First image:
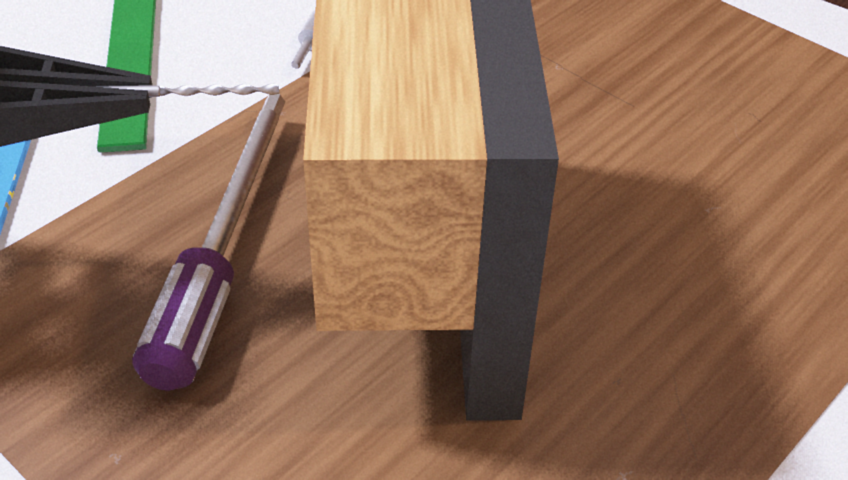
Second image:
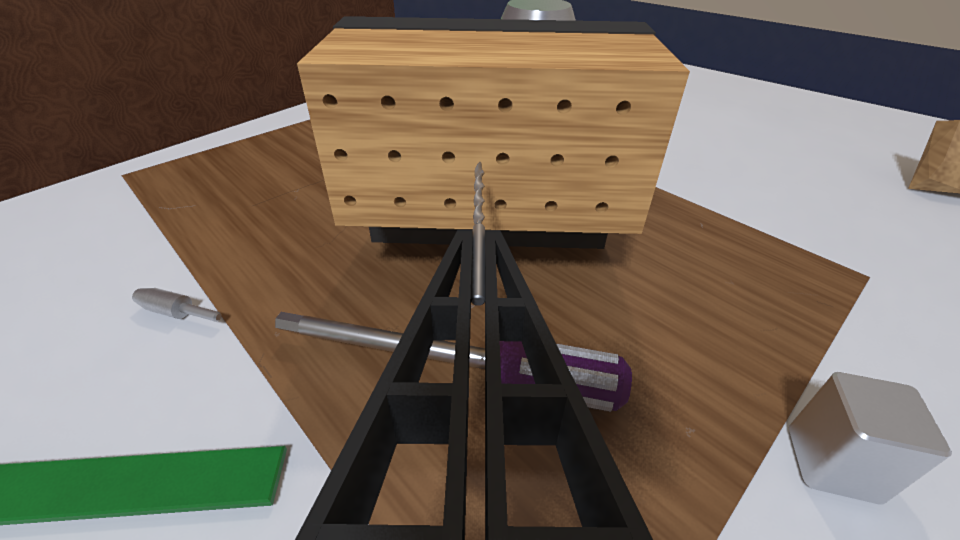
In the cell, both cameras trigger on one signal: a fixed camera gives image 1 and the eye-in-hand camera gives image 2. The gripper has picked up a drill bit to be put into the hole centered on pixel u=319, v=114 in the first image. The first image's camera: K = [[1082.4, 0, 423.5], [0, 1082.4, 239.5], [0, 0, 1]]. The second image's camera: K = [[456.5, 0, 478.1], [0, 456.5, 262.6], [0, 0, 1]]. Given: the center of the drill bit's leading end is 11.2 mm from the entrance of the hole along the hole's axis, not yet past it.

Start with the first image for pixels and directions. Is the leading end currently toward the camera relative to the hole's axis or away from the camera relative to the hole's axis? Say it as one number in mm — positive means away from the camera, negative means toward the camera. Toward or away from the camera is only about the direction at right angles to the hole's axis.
3.8
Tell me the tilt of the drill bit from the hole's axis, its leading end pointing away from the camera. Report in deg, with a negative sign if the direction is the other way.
1
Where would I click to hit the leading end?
(278, 89)
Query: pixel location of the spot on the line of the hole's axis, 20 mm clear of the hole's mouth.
(245, 114)
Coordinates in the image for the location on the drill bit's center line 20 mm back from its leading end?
(205, 90)
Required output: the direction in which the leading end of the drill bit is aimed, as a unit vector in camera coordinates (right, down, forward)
[1.00, -0.02, 0.05]
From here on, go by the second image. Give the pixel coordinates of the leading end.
(479, 166)
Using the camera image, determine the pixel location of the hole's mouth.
(502, 158)
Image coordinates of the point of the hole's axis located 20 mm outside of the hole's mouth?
(503, 190)
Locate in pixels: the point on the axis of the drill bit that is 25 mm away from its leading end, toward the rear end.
(479, 211)
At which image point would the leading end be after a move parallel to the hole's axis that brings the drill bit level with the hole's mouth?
(480, 149)
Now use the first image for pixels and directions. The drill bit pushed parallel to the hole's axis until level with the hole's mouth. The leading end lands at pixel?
(319, 89)
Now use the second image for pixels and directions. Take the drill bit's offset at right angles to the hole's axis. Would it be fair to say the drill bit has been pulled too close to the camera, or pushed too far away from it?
pulled
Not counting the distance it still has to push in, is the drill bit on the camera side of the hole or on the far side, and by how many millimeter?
On the camera side, 3.2 mm.
